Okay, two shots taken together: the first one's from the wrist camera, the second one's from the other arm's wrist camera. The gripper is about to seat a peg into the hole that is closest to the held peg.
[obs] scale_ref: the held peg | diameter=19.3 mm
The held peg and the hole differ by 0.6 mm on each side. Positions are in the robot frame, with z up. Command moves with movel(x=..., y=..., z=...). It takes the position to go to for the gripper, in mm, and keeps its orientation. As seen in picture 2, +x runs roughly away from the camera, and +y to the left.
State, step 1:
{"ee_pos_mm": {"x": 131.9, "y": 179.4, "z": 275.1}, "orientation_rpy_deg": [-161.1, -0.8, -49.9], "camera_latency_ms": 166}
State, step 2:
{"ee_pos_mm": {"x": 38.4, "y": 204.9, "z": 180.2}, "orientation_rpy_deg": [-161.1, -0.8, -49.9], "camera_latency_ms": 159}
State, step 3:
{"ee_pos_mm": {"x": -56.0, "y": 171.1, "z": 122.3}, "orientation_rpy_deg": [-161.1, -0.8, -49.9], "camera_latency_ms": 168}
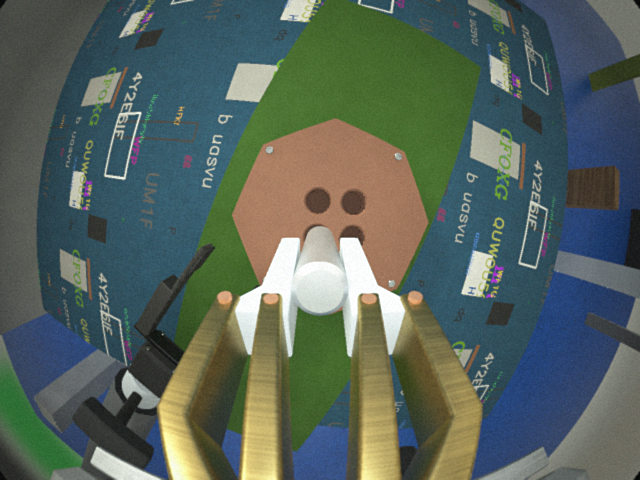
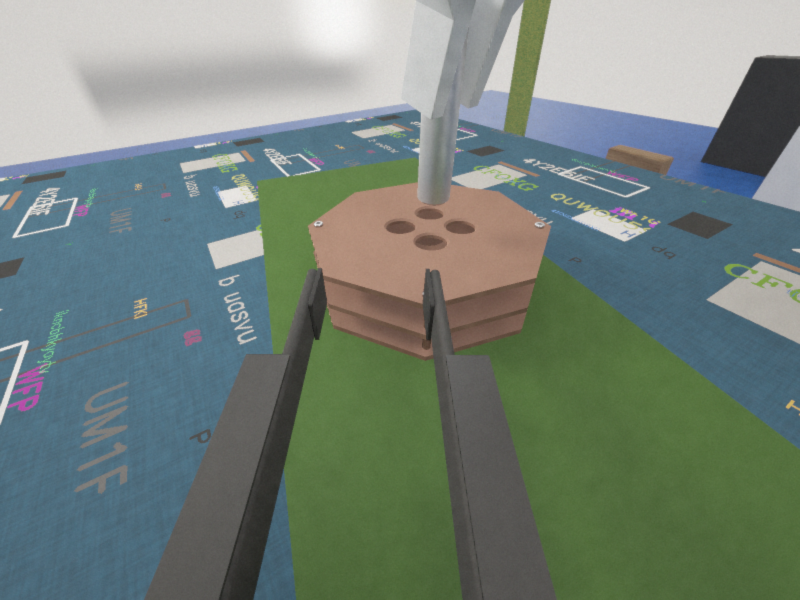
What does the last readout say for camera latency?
168 ms

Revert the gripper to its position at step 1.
movel(x=131.9, y=179.4, z=275.1)
